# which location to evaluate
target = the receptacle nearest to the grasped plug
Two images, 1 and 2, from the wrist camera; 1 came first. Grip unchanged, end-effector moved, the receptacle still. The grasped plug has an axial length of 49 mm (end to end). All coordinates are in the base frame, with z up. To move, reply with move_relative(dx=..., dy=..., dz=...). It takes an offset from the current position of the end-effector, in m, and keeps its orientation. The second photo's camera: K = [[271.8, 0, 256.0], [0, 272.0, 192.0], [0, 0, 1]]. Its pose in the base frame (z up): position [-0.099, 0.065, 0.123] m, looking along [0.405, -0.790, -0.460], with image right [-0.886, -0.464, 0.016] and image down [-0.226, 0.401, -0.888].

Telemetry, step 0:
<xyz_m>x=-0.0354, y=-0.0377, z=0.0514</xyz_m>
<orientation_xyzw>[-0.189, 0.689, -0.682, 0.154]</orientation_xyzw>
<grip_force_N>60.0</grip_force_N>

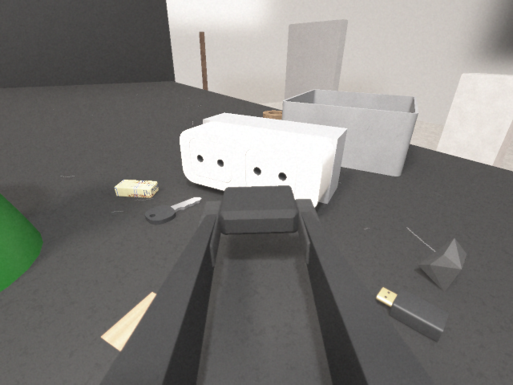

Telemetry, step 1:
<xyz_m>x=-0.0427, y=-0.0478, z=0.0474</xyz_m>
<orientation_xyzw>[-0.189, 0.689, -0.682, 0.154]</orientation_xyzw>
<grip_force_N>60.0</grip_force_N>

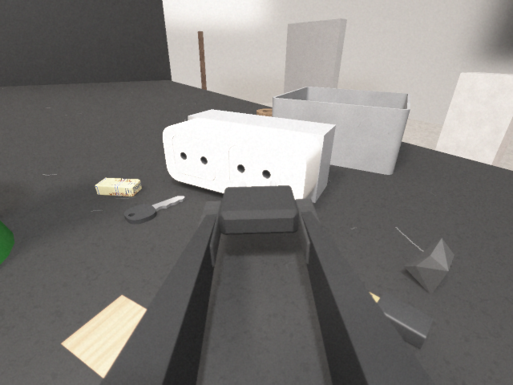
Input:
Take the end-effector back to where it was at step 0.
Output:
move_relative(dx=0.0073, dy=0.0101, dz=0.0040)
